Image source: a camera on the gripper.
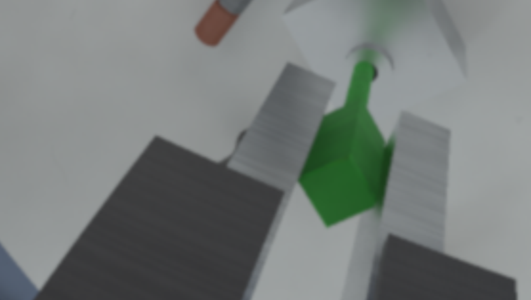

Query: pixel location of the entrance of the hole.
(367,72)

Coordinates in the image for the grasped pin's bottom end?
(363,70)

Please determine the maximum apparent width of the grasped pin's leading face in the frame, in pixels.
21

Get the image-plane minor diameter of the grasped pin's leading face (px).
20

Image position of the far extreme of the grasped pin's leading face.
(360,79)

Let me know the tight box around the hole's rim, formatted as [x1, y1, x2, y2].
[356, 62, 378, 82]

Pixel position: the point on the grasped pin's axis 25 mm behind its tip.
(356,102)

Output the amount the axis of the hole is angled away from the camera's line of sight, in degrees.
23

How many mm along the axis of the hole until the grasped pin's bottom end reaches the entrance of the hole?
0.4 mm

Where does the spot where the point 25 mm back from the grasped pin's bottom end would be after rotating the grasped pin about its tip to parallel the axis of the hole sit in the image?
(350,110)

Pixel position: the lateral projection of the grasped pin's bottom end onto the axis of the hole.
(367,73)

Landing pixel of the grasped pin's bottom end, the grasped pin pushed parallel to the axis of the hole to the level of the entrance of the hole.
(363,69)

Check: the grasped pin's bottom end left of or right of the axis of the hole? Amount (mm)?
1.2 mm left

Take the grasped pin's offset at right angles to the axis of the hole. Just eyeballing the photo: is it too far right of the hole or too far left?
It's too far left.

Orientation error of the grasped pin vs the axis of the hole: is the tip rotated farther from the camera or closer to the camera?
farther

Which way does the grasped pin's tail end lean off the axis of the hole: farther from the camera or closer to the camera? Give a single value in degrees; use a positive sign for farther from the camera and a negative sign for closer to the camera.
-5

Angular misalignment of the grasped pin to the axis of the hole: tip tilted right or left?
left

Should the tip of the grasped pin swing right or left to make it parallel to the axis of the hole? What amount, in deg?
2° right

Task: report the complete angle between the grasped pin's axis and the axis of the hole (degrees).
6
